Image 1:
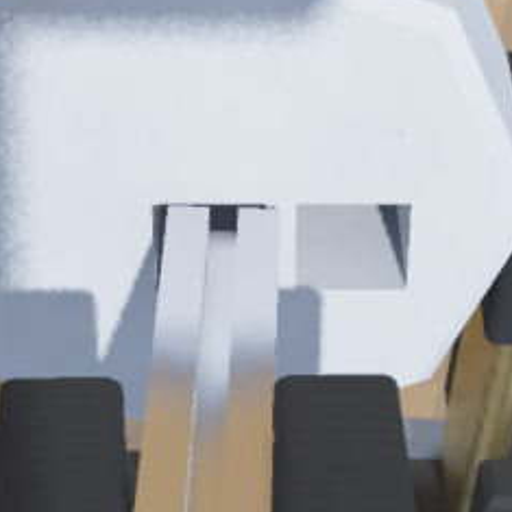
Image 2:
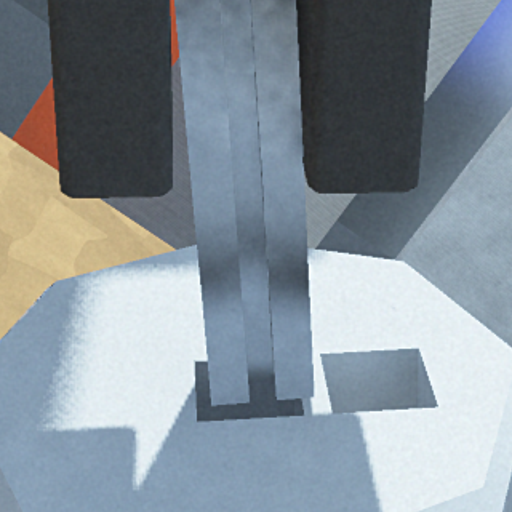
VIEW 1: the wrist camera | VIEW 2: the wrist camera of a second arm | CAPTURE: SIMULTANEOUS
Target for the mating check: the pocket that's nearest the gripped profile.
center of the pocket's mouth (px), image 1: [209, 247]
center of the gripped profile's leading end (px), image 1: [224, 249]
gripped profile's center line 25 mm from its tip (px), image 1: [209, 461]
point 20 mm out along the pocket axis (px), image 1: [205, 408]
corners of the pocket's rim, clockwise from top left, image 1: [151, 204], [266, 204], [266, 289], [155, 289]
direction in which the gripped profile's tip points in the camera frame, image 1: [0.07, -0.57, 0.82]
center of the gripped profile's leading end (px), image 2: [259, 371]
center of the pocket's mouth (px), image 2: [247, 387]
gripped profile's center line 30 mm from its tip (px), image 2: [240, 95]
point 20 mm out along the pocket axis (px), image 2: [241, 209]
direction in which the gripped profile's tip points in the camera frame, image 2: [0.07, 0.89, 0.45]
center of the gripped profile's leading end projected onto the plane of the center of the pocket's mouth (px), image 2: [260, 381]
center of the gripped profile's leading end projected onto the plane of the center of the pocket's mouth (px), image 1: [224, 240]
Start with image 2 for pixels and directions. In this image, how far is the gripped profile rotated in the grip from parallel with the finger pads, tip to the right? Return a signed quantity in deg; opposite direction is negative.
4
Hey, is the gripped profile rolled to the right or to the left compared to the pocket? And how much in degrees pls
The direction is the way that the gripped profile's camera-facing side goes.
left, 1°
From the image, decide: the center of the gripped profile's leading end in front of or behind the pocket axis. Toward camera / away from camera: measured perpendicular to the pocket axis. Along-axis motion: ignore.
behind
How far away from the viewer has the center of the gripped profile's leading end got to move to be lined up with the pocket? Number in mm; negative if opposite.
-1.0
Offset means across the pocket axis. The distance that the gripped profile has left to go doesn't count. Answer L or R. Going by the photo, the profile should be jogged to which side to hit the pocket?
L
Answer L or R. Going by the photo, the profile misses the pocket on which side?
R
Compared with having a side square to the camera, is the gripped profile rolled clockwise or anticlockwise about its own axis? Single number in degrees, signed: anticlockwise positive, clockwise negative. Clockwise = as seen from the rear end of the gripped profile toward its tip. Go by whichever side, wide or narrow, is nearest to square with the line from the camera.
1
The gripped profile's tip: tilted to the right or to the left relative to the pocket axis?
right
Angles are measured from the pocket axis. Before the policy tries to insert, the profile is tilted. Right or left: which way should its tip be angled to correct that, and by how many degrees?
Left, 2 degrees
